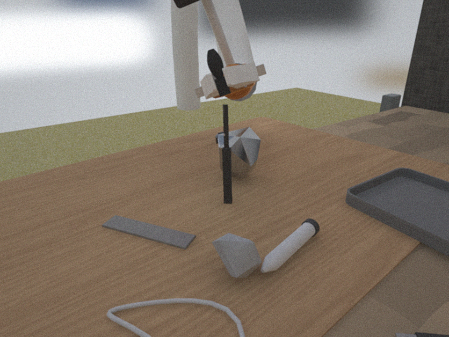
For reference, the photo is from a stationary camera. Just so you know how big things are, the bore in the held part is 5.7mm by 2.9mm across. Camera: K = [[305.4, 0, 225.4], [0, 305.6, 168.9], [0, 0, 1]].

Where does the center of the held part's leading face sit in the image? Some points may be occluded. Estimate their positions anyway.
(225, 95)
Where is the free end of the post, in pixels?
(225, 104)
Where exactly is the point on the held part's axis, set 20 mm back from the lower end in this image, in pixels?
(219, 75)
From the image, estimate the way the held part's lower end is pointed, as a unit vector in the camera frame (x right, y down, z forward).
[0.32, 0.92, 0.21]
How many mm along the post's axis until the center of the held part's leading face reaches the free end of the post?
8 mm
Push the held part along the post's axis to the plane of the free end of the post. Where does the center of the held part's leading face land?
(225, 102)
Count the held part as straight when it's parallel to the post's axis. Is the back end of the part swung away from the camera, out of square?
Yes
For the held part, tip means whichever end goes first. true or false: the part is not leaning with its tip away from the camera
true
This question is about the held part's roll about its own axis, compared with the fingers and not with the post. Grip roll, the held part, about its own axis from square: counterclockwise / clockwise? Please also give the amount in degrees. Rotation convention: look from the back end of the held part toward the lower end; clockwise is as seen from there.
Unclear from this view: probably between 34° clockwise and 9° counterclockwise. A closer look or another angle would help.
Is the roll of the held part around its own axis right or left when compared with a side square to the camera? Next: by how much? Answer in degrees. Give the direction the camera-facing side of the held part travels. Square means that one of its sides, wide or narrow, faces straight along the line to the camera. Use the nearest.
Unclear from this view: somewhere between 21° left and 21° right. A closer look or another angle would help.
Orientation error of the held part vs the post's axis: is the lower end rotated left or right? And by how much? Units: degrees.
17° right
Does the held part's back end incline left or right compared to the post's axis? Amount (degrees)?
17° left
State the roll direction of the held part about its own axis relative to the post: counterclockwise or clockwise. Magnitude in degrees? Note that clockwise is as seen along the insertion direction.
Unclear from this view: probably between 23° clockwise and 20° counterclockwise. I'd look again from closer, or from another side.
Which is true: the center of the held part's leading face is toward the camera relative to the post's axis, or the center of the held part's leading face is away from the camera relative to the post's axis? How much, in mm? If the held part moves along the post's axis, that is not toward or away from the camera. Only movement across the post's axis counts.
Hard to tell from this view: probably between 3 mm away and 22 mm away. I'd look again from closer, or from another side.
